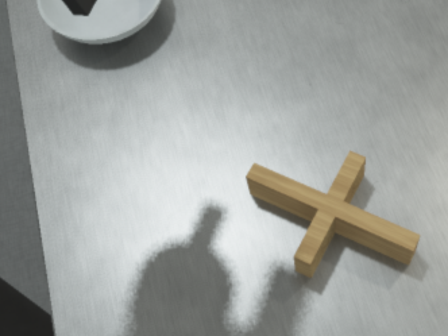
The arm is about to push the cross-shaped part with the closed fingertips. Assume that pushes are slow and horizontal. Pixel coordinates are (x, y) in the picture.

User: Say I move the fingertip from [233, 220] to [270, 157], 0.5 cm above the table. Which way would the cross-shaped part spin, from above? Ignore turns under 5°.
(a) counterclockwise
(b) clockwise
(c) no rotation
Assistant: b
